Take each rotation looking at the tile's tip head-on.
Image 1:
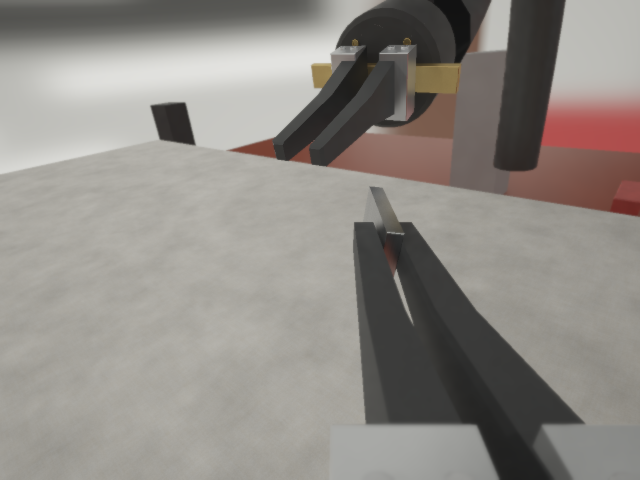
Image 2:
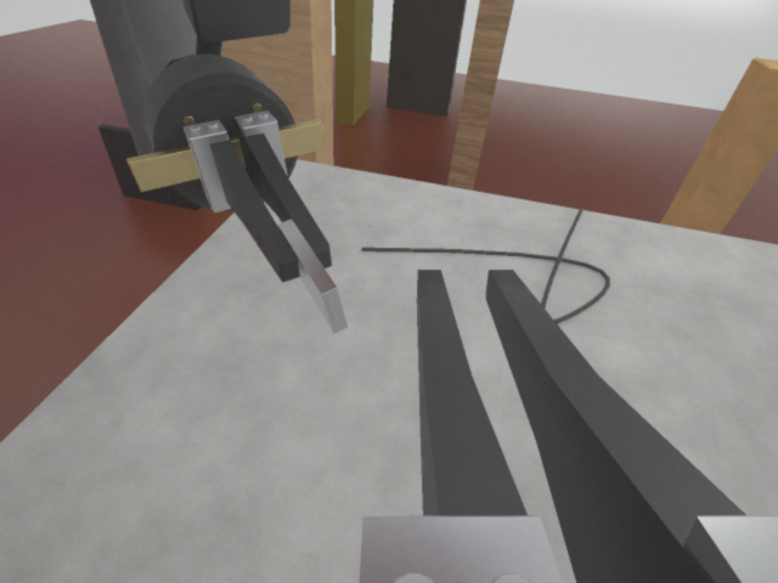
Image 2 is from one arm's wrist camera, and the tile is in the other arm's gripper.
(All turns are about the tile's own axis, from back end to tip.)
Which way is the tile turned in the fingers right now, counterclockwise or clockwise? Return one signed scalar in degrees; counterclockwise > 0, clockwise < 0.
6
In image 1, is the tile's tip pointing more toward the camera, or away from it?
away
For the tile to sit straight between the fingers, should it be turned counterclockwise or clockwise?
clockwise
